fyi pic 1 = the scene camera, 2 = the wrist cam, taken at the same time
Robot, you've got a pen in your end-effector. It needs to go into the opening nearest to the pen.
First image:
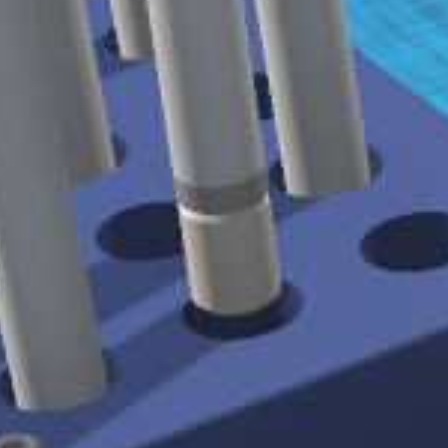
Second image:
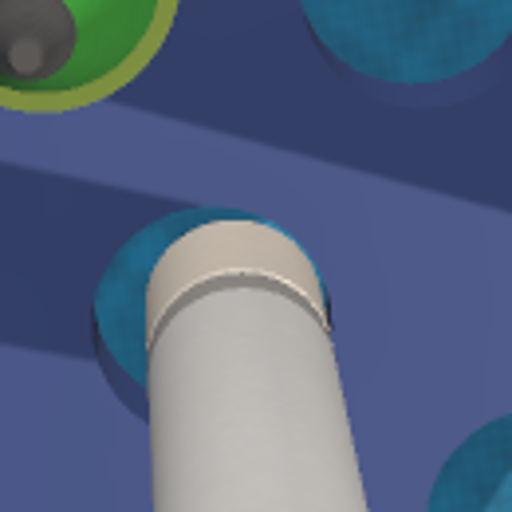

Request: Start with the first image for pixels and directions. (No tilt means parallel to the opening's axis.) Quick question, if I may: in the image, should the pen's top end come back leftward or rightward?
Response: It should come back 2° leftward.
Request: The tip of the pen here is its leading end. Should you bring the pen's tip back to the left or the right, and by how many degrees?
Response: The right, 2°
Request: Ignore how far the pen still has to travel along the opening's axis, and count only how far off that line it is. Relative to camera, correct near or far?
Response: Near
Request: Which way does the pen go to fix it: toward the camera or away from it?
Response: Toward the camera, 2 mm.
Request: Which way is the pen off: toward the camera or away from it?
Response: Away from the camera, 2 mm.
